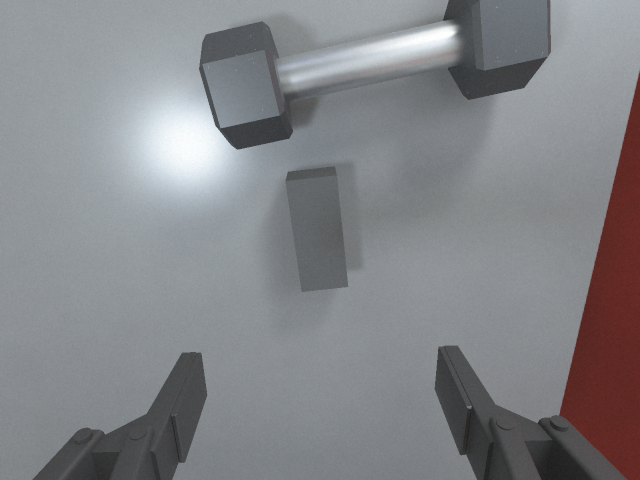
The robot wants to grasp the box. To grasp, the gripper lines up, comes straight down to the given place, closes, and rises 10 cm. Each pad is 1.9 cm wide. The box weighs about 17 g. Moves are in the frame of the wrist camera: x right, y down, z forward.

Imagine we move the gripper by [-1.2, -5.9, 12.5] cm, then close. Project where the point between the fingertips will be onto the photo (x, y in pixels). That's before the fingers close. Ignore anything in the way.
[302, 224]

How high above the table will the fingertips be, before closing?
1.7 cm

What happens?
It's held firmly, and lifts cleanly.

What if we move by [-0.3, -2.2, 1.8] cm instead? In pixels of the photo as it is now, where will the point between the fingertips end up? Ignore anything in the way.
[313, 304]

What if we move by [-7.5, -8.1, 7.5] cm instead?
[183, 180]

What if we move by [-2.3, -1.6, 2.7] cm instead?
[268, 314]

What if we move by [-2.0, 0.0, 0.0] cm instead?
[267, 370]
